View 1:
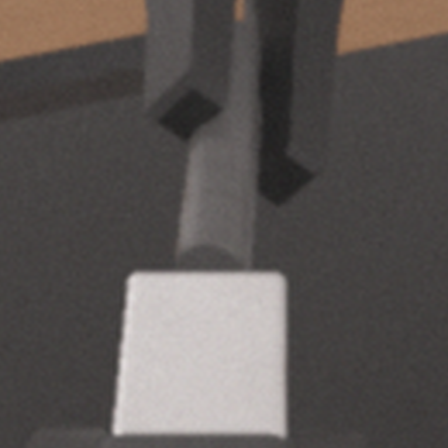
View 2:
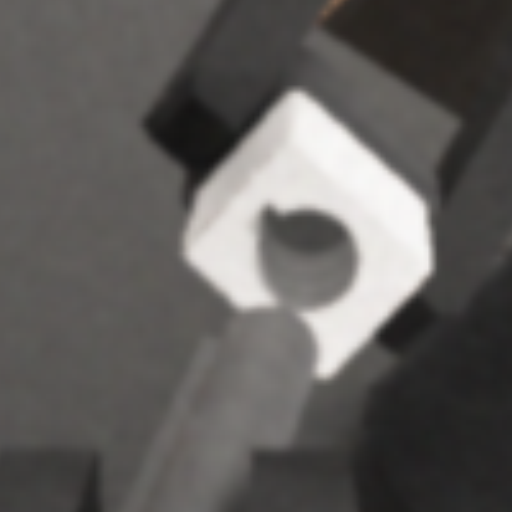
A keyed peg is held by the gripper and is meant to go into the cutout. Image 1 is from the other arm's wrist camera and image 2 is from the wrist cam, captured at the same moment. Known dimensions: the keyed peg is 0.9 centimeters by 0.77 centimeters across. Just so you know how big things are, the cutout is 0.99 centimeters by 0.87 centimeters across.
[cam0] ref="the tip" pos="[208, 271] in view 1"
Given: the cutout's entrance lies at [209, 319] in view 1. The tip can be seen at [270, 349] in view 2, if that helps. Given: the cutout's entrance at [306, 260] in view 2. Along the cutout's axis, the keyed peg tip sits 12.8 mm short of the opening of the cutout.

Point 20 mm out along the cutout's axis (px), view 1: [217, 196]
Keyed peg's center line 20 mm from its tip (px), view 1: [218, 183]
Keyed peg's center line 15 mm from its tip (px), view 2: [238, 427]
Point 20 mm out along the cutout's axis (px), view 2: [303, 320]
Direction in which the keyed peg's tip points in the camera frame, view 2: [0.14, -0.41, 0.90]
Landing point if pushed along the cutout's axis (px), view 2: [275, 309]
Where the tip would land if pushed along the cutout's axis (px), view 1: [203, 351]
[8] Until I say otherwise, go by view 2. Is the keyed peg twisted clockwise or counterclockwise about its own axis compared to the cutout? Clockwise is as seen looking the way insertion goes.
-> Counterclockwise
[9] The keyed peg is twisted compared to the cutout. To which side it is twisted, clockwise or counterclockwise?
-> Counterclockwise
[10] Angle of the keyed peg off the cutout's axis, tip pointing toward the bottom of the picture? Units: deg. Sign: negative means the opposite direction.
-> -7
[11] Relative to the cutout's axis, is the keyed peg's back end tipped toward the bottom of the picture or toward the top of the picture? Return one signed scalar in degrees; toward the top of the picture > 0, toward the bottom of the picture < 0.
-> -7
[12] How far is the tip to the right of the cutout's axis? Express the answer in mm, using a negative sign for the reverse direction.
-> -3
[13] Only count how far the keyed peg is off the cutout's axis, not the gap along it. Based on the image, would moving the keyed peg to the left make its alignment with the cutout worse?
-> Yes
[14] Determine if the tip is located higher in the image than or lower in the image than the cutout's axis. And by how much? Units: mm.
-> 4 mm lower
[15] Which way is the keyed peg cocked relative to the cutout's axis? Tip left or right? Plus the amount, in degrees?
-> 7° right
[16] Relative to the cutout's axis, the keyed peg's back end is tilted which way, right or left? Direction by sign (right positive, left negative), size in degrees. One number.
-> -7
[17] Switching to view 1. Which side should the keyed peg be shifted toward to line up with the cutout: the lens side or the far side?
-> the lens side
